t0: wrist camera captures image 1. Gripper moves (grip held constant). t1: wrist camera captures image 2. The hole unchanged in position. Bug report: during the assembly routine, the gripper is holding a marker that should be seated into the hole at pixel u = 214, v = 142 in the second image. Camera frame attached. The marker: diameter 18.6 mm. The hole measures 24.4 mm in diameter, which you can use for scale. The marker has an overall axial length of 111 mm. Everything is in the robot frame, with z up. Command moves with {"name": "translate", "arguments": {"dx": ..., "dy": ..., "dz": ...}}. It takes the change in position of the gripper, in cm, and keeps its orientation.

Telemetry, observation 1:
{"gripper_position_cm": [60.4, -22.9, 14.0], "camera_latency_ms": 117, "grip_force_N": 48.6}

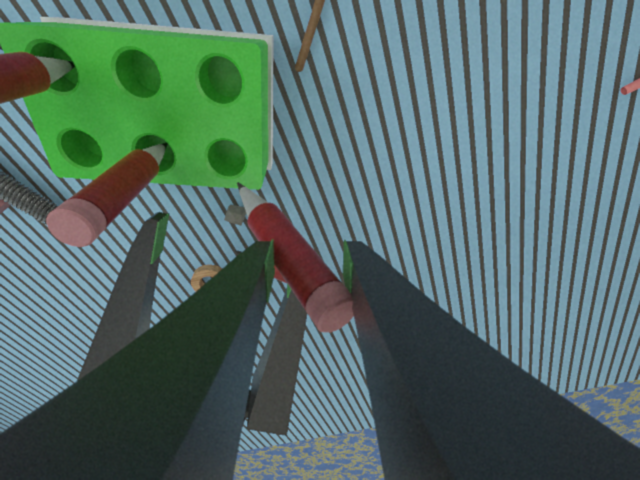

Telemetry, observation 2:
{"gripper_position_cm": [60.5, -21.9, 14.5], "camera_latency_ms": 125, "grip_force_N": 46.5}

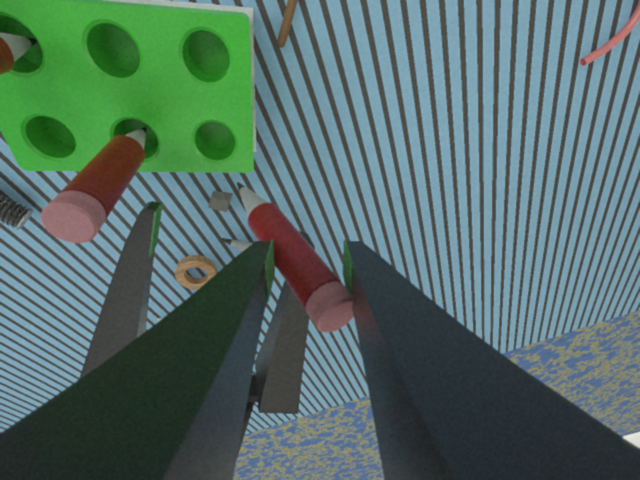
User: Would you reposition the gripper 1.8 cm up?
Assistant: {"name": "translate", "arguments": {"dx": 0.0, "dy": 0.0, "dz": 1.8}}
